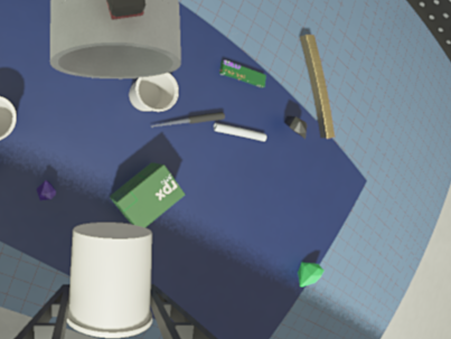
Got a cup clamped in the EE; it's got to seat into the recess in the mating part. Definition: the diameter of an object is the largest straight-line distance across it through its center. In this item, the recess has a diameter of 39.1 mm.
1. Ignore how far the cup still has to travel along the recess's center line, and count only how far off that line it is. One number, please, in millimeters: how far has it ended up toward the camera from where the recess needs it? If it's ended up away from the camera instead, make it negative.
-33 mm
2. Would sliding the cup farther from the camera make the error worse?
Yes
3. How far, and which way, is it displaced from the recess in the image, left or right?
1 mm left
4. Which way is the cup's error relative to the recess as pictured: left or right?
Left
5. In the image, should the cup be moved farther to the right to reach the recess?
Yes
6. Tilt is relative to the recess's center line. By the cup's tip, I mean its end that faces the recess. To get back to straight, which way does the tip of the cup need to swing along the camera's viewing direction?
Away from the camera
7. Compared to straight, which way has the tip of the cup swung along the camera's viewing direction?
Toward the camera
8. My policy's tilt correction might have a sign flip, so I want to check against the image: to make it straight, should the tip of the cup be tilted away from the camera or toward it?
The tip should be tilted away from the camera.
